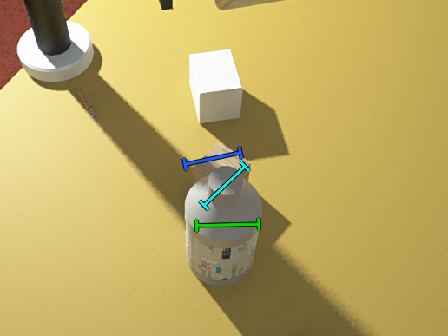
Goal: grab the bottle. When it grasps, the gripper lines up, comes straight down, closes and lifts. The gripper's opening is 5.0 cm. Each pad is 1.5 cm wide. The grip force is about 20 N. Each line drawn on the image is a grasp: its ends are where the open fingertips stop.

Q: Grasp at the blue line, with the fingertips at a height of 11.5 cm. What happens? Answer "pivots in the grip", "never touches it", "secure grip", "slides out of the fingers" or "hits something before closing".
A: never touches it
